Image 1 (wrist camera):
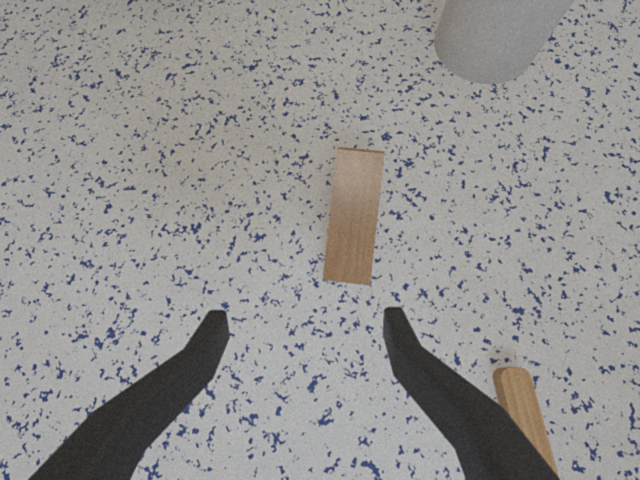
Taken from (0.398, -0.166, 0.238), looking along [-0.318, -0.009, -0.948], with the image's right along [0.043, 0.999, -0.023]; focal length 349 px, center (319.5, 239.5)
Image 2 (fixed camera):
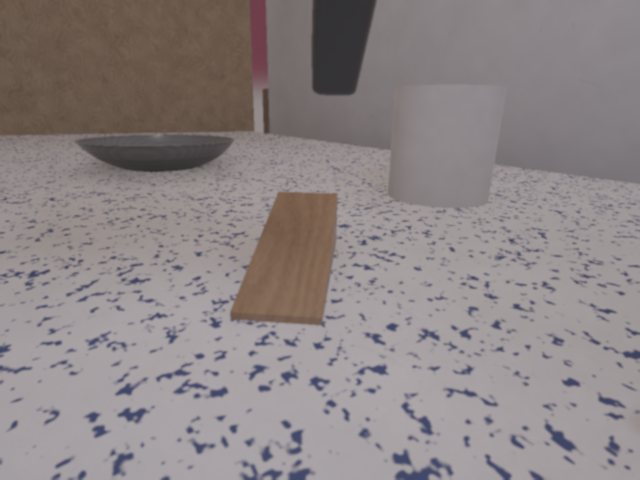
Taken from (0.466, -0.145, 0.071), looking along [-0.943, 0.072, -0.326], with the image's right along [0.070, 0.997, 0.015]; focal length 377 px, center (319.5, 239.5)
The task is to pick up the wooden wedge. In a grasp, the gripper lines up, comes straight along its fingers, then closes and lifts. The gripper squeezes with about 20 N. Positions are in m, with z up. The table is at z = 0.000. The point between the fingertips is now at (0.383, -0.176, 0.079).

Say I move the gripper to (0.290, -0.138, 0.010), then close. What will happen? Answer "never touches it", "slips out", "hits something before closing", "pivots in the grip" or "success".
success
